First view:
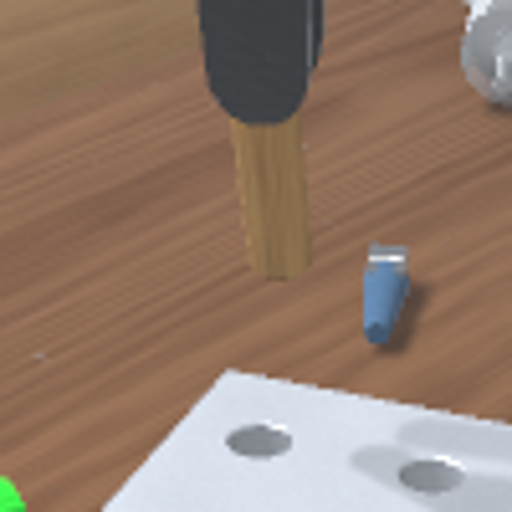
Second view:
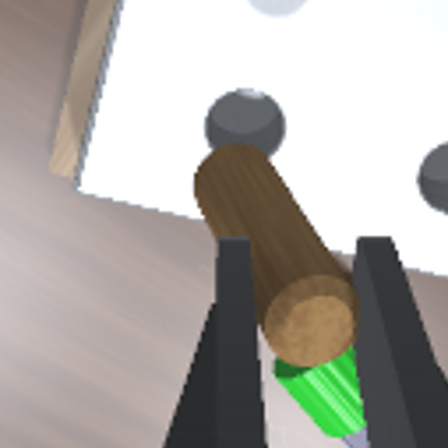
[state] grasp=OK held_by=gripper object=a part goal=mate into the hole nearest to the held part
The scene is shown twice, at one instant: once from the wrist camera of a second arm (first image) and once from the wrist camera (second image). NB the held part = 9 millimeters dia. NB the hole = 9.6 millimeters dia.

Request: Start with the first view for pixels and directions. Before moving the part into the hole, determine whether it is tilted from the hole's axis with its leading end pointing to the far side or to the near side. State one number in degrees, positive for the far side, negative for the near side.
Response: 11
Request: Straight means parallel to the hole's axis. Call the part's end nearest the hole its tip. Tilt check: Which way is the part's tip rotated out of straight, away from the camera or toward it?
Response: The tip is rotated 11° away from the camera.
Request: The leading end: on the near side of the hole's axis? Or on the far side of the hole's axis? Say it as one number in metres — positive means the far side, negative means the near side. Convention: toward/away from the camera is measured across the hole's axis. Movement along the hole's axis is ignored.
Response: 0.0015
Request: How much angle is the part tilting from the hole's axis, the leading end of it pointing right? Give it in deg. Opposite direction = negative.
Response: 3
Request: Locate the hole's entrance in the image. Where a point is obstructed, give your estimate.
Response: (260, 440)
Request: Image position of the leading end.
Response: (282, 266)
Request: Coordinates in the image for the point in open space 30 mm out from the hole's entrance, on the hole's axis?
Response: (247, 247)
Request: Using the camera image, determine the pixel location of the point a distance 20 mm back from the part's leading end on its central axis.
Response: (267, 138)
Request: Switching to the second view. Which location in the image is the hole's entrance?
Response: (245, 127)
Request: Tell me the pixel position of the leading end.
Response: (231, 178)
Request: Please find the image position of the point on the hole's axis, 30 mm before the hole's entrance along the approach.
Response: (253, 229)
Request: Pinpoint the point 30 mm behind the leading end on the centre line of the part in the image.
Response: (307, 309)
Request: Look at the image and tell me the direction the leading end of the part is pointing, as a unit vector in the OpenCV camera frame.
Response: [-0.20, -0.39, 0.90]
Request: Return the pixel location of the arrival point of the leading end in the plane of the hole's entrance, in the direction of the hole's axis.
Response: (226, 94)
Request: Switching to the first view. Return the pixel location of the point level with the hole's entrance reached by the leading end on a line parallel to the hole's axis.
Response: (290, 434)
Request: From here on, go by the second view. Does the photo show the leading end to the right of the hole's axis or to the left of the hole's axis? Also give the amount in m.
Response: left, 0.0019 m
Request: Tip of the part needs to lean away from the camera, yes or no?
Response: Yes
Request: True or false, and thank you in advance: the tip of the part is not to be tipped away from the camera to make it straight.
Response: False
